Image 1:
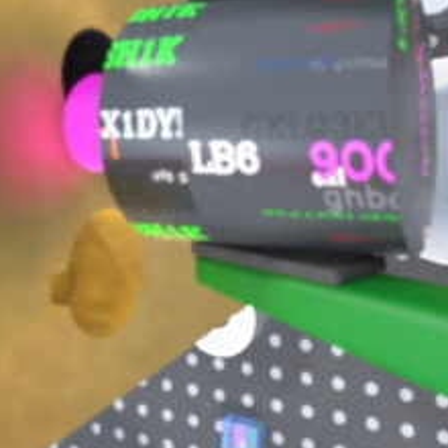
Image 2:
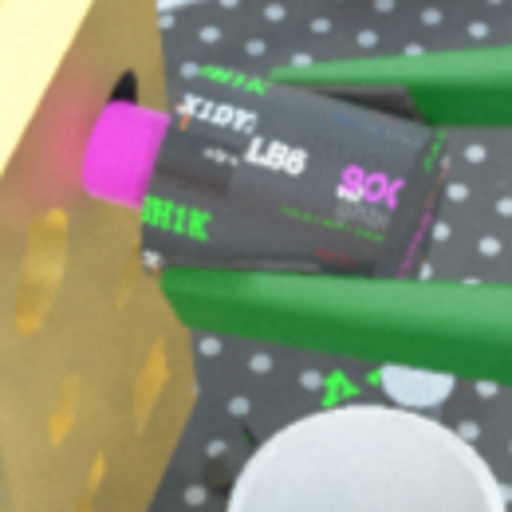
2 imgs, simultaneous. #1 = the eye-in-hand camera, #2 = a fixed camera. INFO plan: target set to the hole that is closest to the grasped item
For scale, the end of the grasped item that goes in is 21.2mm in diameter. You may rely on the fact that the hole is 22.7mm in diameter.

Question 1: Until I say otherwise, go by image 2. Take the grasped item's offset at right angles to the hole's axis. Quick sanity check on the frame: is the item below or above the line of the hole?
Below
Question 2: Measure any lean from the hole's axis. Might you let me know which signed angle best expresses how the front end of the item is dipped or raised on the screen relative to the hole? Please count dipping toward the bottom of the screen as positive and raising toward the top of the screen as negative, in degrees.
-2°
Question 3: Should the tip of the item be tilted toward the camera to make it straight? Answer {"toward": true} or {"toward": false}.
{"toward": true}
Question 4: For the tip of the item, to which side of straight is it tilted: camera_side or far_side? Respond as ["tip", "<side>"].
["tip", "far_side"]
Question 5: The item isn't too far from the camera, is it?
No, it isn't.
